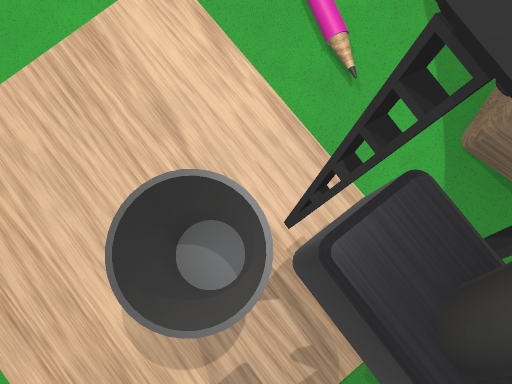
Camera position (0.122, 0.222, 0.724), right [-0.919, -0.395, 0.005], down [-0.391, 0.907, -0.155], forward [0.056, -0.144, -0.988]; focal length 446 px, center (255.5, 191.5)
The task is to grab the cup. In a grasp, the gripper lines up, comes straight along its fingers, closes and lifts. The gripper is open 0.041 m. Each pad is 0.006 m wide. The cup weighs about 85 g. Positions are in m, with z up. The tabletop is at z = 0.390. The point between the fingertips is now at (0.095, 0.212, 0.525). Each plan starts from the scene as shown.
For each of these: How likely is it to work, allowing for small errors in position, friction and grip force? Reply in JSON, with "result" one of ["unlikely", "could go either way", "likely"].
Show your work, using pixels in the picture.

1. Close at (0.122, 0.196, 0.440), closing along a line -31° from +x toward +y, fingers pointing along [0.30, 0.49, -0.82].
Open fingertips: (252, 197) and (289, 249)
Their height above the table: 0.050 m
Way in: clear.
Between the pads: nothing. They close 0.010 m to the side of it.
Answer: {"result": "unlikely"}

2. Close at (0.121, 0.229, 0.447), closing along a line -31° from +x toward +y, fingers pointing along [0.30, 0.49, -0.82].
Open fingertips: (231, 246) and (270, 301)
Their height above the table: 0.057 m
Way in: a finger hits the cup at (255, 216).
Answer: {"result": "unlikely"}
